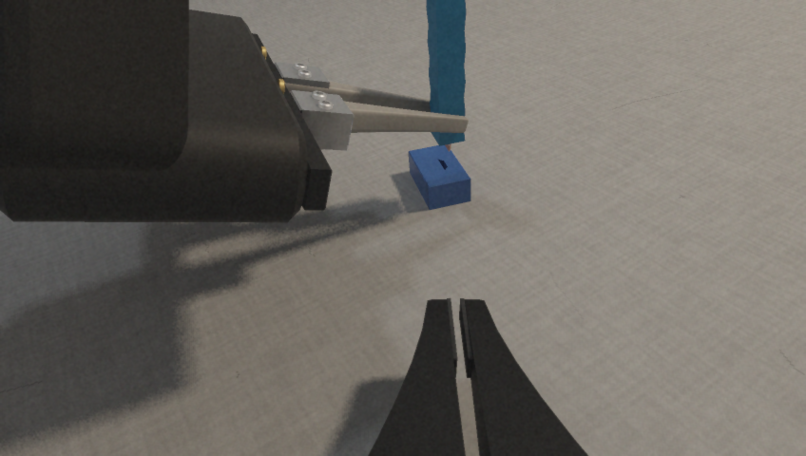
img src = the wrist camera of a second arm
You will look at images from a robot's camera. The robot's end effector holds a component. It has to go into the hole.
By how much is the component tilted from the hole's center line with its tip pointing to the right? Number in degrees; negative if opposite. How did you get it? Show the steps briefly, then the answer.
Tip at x=447, y=148
50 mm back along its center line: x=445, y=22
If it were straight, that would be at x=443, y=20
The difference has a component of 2.1 px to the right
At about 2.94 px/mm, that's 2.1 / 2.94 = 0.7 mm
Its tail end leans asin(0.7 / 50) = 1° that way, so its tip points to the left
Answer: -1
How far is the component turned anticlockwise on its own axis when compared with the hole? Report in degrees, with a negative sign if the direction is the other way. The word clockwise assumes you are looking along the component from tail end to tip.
0
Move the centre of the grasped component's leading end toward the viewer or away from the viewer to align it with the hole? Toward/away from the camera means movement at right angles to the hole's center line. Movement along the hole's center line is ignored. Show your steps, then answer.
Tip at x=447, y=148, hole at x=443, y=164
Gap along the axis ≈ 13.7 mm
Pushed straight in, it lands at x=448, y=177
Its miss has a component of 13.4 px toward the viewer
Scale that way ≈ 1.25 px/mm
Offset = 13.4 / 1.25 = 10.7 mm
Answer: away
